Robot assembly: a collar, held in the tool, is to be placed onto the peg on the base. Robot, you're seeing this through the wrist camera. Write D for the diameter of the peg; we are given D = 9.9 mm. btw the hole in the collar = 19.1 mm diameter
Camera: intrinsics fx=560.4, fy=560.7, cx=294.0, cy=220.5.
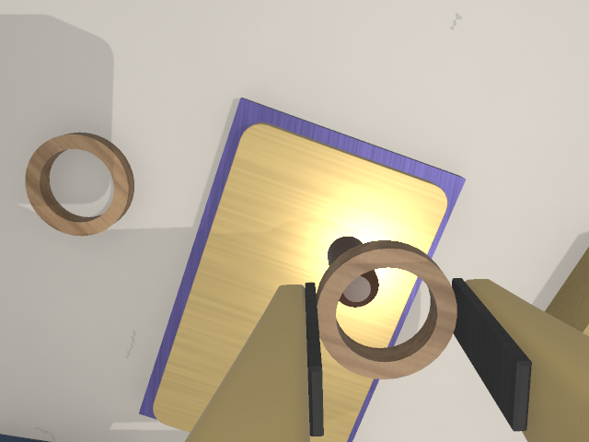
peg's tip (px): (356, 289)
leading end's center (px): (382, 303)
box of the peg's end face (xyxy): [342, 275, 370, 302]
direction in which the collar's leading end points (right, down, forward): [0.01, -0.24, 0.97]
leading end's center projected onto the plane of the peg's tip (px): (378, 293)
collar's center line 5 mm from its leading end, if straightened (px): (385, 314)
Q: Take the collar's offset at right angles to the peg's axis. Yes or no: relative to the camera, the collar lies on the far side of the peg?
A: Yes
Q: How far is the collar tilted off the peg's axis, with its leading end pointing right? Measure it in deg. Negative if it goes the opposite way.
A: 0
